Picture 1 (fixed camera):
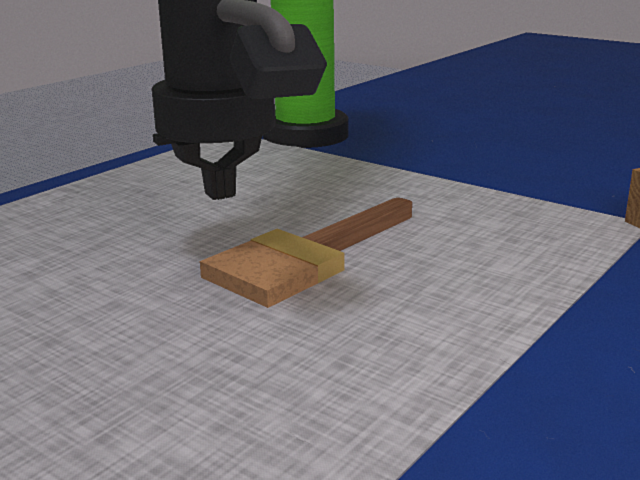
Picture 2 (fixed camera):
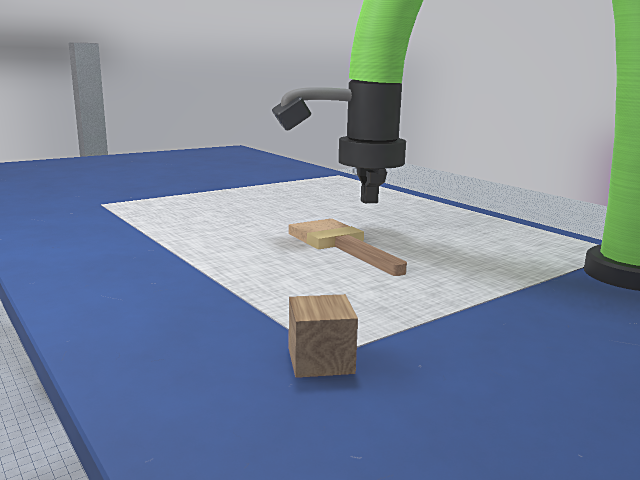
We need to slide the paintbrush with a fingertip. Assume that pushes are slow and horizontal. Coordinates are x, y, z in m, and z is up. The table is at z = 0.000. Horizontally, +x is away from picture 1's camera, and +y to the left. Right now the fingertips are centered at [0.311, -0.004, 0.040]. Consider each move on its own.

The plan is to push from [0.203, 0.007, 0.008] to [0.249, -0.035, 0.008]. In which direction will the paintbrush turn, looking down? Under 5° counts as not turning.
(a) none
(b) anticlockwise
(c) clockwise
a

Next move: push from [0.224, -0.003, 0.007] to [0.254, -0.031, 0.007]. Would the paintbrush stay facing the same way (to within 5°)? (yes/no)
yes

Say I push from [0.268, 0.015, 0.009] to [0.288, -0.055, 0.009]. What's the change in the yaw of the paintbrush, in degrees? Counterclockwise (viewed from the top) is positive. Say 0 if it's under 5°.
12

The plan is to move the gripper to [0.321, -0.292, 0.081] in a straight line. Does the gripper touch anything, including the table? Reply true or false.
false

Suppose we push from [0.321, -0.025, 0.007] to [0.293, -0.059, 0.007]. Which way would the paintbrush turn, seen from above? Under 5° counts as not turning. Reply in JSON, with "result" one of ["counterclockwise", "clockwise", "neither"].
{"result": "neither"}

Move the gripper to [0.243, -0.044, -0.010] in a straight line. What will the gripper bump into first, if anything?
The paintbrush

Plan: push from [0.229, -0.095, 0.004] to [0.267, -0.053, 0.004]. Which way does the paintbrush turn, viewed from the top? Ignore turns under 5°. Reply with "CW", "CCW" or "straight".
CW

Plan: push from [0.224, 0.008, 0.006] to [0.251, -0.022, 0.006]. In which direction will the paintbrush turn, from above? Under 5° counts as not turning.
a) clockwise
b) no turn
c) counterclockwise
b

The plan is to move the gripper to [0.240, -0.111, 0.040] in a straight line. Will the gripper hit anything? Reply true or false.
false

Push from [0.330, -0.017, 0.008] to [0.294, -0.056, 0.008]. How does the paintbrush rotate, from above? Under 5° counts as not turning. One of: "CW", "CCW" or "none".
none
